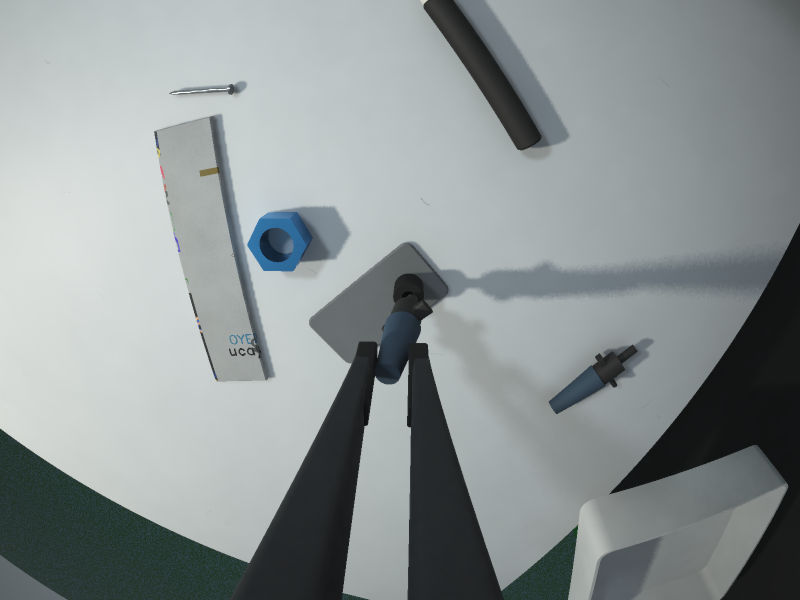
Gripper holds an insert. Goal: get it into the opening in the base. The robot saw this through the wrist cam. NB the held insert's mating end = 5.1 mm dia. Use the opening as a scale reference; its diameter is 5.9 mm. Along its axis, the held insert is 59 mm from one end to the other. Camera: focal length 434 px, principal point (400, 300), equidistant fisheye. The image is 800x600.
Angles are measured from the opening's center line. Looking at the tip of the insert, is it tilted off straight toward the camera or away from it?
Toward

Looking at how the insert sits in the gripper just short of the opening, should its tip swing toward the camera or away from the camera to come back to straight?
Its tip should swing 4° away from the camera.

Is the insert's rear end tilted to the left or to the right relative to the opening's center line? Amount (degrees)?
left, 8 degrees

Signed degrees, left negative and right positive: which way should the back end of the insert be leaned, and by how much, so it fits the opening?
+8°

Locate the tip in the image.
(412, 298)

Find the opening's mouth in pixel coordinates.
(408, 297)

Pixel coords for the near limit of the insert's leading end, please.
(412, 293)

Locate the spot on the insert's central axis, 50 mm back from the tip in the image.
(391, 360)

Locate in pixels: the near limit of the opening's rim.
(408, 291)

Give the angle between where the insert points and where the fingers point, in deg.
9 degrees

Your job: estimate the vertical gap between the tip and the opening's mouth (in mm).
1.7 mm

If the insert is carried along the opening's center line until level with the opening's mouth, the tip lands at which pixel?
(412, 297)

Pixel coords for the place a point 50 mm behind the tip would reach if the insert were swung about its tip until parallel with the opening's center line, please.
(411, 354)
